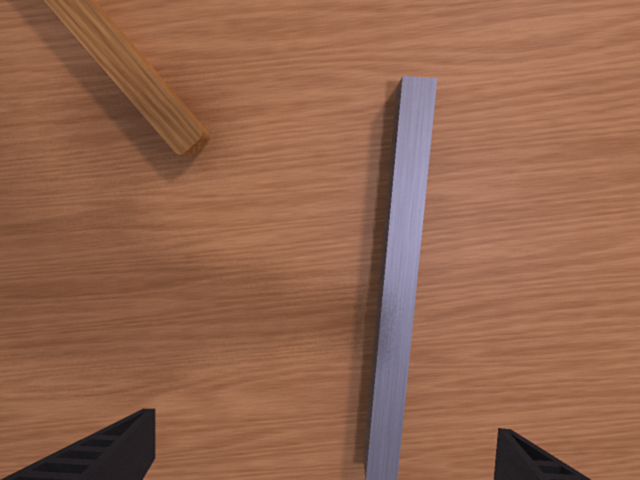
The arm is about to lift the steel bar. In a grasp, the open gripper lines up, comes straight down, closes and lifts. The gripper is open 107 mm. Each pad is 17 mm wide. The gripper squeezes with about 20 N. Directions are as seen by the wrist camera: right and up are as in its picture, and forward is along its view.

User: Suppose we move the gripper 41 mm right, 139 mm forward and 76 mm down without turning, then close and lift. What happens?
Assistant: It swings in the fingers, since they grip too far from its center of mass.

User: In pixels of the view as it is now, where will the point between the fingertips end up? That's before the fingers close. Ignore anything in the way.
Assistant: (387, 465)

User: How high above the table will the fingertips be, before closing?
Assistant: 15 mm

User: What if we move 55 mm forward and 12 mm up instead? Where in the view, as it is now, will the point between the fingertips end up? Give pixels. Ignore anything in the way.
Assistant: (322, 359)

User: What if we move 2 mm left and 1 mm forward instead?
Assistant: (318, 442)

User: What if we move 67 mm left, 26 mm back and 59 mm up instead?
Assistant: (62, 258)

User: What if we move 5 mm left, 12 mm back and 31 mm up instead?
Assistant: (306, 353)

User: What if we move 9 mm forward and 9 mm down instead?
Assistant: (323, 457)

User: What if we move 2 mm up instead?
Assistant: (323, 436)

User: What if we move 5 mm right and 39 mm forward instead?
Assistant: (334, 399)
